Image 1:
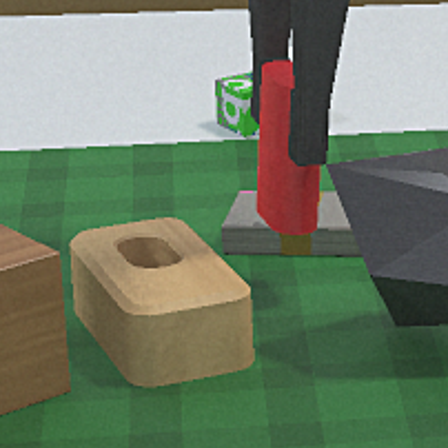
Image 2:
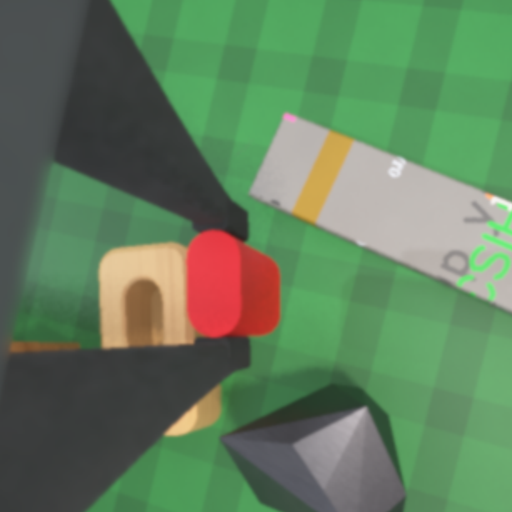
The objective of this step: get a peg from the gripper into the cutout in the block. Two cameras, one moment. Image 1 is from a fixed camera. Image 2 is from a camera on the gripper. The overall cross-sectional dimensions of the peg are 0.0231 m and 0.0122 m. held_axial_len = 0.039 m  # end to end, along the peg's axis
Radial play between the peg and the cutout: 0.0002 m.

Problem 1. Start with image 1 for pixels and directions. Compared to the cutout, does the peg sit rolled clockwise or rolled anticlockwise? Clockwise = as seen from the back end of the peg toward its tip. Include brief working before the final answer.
Across its tip, its midline runs from (263, 220) to (309, 216)
Matched to the cutout, that would run from (263, 220) to (308, 216)
So it's rolled about 2° clockwise
=> clockwise
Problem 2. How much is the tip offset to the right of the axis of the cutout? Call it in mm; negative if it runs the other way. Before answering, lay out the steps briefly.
Tip at (286, 218), cutout at (148, 250)
Gap along the axis ≈ 0.8 mm
Pushed straight in, it lands at (286, 221)
Its miss has a component of 139.1 px to the right
Scale that way ≈ 4.02 px/mm
Offset = 139.1 / 4.02 = 34.6 mm
=> 34.6
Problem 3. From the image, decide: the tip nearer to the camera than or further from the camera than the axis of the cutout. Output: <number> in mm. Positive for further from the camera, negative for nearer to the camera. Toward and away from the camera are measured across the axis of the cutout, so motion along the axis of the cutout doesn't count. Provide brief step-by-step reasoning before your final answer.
Image 1: tip at (286, 218), cutout at (148, 250)
Image 2: tip at (259, 295), cutout at (142, 317)
Let g be the gap along the axis, d the offset away from image 1's camera, and s the offset to the right in image 1
s ≈ 34.6 mm
In image 1 it looks 5.8 mm out along the axis: 0.93 g + 0.36 d - 0.01 s = 5.8
In image 2 it looks -9.8 mm across the axis (down is positive): -0.99 d + 0.15 s = -9.8
Solving: g = 0.7 mm, d = 15.1 mm
=> 15.1
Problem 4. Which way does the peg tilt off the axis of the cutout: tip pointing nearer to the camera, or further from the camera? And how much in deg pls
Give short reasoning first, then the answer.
Tip at (286, 218)
30 mm back along its center line: (291, 106)
If it were straight, that would be at (282, 106)
The difference has a component of 0.5 px nearer to the camera
At about 1.22 px/mm, that's 0.5 / 1.22 = 0.4 mm
Its back end leans asin(0.4 / 30) = 1° that way, so its tip points further from the camera
=> 1° further
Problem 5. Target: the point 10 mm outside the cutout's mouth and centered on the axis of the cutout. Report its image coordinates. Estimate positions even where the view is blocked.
(146, 212)
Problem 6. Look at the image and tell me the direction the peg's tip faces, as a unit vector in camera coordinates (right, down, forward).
[-0.08, 0.93, 0.35]
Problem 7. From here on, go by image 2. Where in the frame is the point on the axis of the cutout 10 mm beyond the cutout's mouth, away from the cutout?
(123, 315)
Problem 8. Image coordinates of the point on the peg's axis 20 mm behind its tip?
(238, 289)
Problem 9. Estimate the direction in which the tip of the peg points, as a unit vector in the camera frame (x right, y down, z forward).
[0.17, 0.00, 0.99]
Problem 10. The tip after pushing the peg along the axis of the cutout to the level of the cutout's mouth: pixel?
(260, 295)
